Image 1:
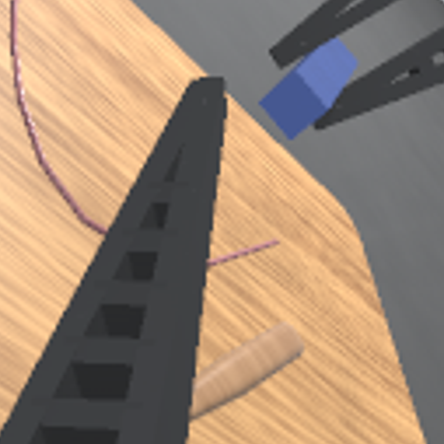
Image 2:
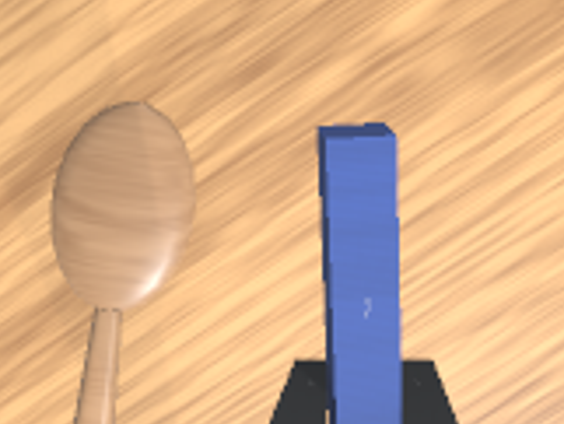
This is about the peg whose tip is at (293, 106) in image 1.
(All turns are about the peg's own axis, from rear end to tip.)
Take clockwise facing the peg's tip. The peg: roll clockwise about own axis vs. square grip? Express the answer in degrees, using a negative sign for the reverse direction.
-9
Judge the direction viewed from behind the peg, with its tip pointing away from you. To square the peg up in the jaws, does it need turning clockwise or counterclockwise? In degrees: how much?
9 deg counterclockwise
